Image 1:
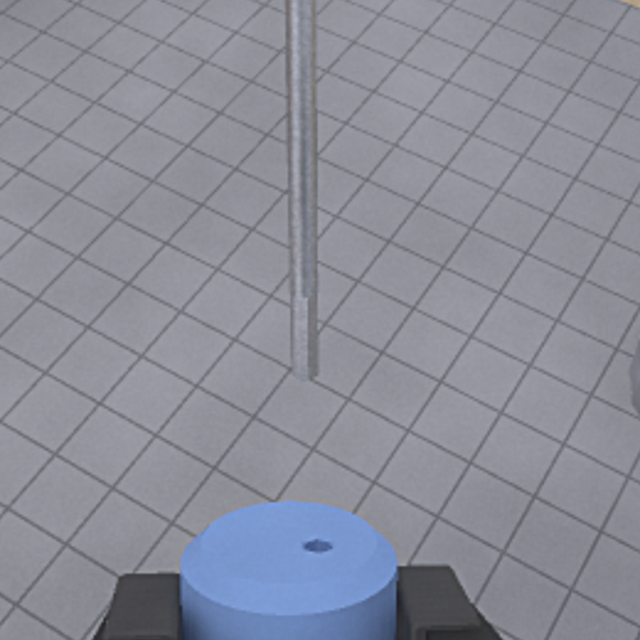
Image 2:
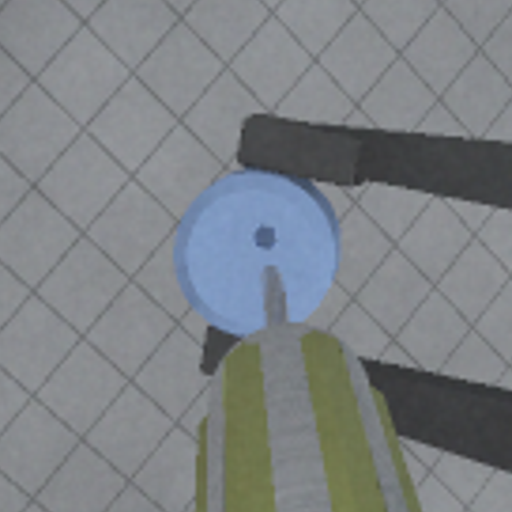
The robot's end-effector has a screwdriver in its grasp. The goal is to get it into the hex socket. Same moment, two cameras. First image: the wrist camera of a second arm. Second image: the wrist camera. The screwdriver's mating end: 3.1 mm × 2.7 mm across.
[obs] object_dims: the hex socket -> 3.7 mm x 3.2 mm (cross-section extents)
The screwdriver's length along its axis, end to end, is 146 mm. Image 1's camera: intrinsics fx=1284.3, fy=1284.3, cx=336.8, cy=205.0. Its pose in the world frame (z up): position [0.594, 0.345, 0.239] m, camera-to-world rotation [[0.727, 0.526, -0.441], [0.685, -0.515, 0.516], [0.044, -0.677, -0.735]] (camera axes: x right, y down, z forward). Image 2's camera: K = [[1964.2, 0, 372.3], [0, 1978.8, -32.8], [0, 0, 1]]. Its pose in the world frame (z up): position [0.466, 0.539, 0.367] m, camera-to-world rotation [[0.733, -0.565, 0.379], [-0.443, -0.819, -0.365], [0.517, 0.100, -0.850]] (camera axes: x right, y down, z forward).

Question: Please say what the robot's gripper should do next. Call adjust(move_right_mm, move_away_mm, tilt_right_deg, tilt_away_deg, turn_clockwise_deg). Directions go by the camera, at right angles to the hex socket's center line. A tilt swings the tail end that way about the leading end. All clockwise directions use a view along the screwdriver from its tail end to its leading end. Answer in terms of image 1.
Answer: adjust(1.6, 4.0, 1, 8, 11)
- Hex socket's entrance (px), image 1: [317, 544]
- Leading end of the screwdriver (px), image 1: [304, 374]
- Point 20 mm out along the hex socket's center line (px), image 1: [319, 382]
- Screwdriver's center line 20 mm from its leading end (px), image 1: [302, 205]
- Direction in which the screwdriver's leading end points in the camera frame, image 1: [0.00, 0.94, 0.35]
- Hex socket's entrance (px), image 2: [264, 237]
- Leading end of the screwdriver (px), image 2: [271, 274]
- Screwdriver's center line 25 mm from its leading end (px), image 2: [276, 310]
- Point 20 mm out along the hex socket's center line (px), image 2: [248, 254]
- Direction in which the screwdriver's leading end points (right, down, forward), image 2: [-0.08, -0.03, 1.00]
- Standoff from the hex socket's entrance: 0.0223 m
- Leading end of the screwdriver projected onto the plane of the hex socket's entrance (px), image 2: [286, 254]
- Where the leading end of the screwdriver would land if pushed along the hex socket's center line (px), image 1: [303, 560]
